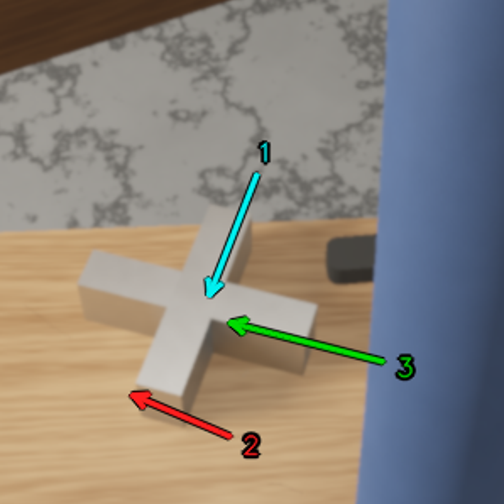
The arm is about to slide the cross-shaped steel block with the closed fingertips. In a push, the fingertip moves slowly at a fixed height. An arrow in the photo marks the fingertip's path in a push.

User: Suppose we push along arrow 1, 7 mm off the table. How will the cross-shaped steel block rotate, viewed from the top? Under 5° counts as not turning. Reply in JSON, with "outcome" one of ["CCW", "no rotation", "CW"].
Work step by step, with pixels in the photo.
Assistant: The push goes from (256, 175) to (209, 294).
In the photo, it goes mostly down.
The center of mass is at (197, 312). Projected to the push's height, it's at (198, 322).
The push's line passes through the center of mass.
Pushing down, through the center of mass, slides it with almost no turn.
Answer: {"outcome": "no rotation"}
